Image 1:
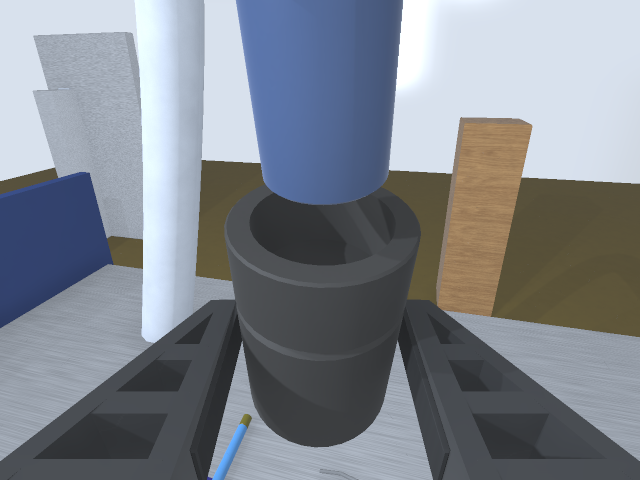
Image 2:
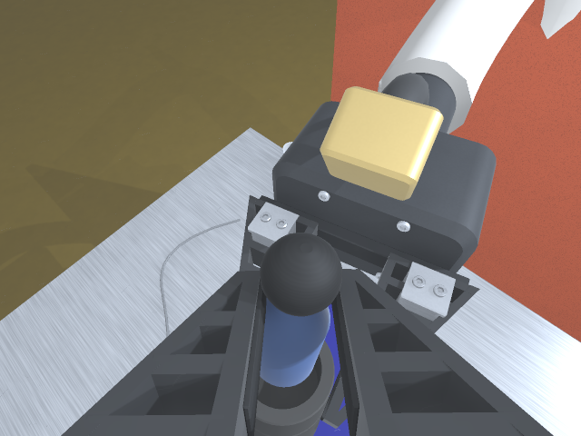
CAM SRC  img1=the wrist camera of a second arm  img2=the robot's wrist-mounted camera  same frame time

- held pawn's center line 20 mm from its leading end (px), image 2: (290, 319)
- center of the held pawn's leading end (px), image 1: (325, 172)
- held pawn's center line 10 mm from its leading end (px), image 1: (323, 103)
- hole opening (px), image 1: (322, 217)
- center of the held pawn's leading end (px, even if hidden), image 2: (283, 353)
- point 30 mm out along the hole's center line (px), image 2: (285, 317)
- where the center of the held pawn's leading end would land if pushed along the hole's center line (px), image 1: (324, 219)
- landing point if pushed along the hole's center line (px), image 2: (283, 364)
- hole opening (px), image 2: (282, 365)
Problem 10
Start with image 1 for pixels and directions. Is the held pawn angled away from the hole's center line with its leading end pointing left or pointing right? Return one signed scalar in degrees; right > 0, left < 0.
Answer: 3
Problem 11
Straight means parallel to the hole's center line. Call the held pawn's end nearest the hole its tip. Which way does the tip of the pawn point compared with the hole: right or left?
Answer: Right
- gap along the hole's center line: 8.2 mm
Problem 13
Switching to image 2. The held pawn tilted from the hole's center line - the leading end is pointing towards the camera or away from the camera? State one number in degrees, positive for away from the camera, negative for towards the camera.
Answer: 0
